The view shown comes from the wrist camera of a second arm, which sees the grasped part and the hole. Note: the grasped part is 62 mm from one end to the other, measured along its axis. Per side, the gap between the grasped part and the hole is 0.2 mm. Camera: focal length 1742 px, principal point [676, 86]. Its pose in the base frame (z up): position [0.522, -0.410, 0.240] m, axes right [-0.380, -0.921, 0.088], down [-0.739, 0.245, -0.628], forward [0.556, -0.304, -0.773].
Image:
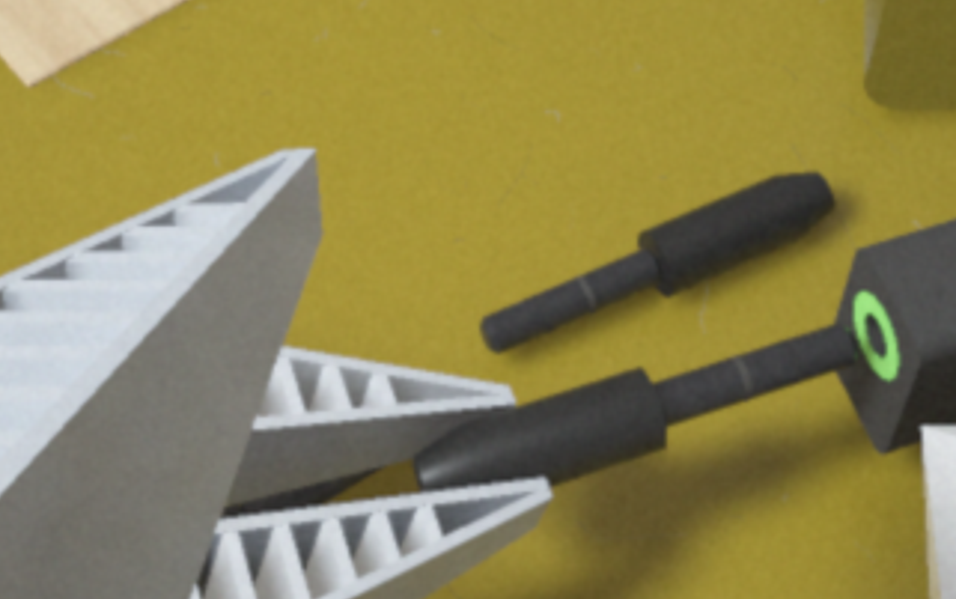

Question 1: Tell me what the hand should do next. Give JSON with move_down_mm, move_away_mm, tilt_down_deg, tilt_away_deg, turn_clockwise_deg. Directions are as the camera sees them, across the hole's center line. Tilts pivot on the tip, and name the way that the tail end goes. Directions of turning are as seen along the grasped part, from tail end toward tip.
{"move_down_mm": 0.2, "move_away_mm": 0.1, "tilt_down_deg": 0, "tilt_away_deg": 0, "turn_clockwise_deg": 0}
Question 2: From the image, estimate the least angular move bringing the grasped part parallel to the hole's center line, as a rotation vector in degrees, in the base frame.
[0, 0, 0]
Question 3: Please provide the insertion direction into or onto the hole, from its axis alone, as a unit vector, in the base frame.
[0.00, -1.00, 0.00]
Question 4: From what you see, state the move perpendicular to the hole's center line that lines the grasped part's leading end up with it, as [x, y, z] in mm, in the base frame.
[-0.1, 0.0, -0.2]
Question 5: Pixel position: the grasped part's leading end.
[850, 342]
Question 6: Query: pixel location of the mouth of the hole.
[875, 335]
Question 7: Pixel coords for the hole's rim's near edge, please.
[884, 332]
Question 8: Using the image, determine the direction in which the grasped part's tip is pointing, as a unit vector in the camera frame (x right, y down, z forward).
[0.92, -0.25, 0.30]
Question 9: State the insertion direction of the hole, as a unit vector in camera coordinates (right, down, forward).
[0.92, -0.24, 0.30]
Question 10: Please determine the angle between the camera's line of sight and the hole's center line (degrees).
68°
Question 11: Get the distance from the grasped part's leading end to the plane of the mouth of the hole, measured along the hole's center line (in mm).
4 mm
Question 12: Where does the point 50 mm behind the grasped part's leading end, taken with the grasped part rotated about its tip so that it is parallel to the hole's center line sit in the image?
[509, 453]
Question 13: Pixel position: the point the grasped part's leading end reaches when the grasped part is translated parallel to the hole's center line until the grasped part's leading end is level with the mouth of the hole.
[875, 334]
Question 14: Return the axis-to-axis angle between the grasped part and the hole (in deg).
0°
